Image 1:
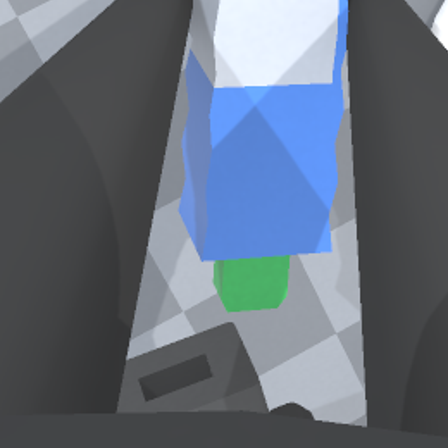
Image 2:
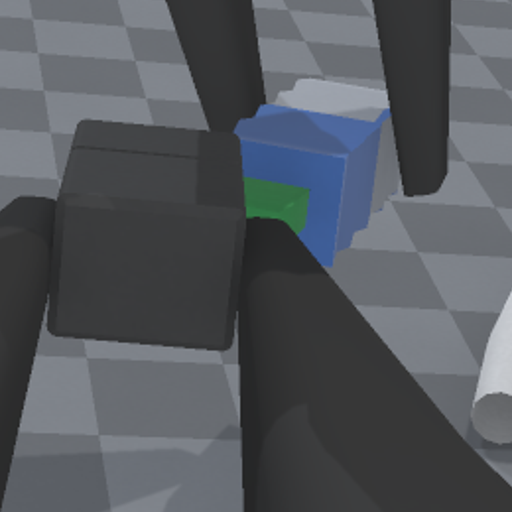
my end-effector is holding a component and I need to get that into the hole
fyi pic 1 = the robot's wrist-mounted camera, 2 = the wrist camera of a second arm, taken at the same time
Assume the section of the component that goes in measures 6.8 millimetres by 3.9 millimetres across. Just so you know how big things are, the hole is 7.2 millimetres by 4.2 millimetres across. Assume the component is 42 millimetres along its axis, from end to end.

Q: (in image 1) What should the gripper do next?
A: Swing the component's rear end 18° to the left, pivoting on its tip. Shift the component 9.2 mm to the left and 3.7 mm toward the viewer. Then push it straight in.
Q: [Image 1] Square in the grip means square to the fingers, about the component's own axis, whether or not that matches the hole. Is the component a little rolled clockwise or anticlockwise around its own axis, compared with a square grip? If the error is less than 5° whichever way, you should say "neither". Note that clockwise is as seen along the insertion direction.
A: anticlockwise
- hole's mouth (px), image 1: x=175, y=377
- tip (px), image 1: x=248, y=303
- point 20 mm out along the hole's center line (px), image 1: x=120, y=209
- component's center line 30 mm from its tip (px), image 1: x=267, y=26
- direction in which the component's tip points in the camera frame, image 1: [-0.08, 0.94, 0.32]
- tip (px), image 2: x=250, y=222
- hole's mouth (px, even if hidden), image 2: x=153, y=189
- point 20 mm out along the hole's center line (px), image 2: x=158, y=133
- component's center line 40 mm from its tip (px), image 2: x=349, y=134
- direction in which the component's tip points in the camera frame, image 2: [-0.30, 0.23, -0.93]
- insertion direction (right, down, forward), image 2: [0.01, 0.28, -0.96]
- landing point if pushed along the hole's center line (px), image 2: x=251, y=232
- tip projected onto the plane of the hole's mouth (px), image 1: x=256, y=327
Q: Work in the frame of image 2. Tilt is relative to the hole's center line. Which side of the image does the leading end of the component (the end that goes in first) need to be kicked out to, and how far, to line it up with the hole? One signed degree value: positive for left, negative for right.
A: -18°
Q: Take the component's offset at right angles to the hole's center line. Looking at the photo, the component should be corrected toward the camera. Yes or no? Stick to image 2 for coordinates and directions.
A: Yes
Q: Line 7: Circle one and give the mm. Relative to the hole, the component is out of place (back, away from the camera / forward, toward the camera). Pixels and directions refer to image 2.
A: Back, away from the camera, 4.2 mm
